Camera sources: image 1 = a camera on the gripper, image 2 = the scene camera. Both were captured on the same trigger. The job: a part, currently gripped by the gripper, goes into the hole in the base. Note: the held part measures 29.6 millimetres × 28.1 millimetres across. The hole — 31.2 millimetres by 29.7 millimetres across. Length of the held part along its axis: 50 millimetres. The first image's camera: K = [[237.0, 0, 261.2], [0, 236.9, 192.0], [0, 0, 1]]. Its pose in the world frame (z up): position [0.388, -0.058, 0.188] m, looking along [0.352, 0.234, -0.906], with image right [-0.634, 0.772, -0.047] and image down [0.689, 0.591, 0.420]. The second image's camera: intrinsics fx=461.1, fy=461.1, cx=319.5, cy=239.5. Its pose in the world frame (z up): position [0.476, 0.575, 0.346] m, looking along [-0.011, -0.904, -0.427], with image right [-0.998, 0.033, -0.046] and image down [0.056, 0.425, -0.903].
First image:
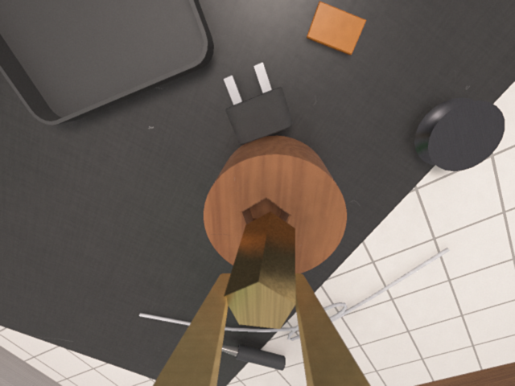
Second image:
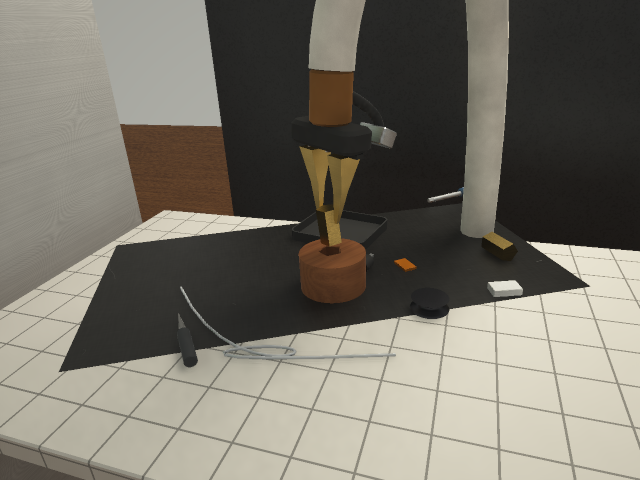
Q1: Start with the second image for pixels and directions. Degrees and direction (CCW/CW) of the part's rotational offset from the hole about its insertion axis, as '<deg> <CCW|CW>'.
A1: 2 CCW
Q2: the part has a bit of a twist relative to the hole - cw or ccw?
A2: ccw
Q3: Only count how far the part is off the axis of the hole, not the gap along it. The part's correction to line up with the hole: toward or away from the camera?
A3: Away
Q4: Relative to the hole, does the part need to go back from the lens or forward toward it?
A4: Back from the lens, 2.2 mm.
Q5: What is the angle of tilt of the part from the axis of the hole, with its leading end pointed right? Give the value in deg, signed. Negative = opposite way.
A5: 5
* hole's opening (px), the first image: (265, 220)
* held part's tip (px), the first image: (270, 233)
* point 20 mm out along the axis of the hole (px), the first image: (264, 238)
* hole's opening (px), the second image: (330, 250)
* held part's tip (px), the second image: (331, 241)
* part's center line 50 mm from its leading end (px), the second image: (327, 208)
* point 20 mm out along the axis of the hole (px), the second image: (329, 237)
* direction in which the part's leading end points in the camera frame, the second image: [0.14, 0.90, 0.41]
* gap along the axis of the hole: 14.9 mm
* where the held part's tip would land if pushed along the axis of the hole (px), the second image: (332, 251)
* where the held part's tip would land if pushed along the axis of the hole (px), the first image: (270, 220)
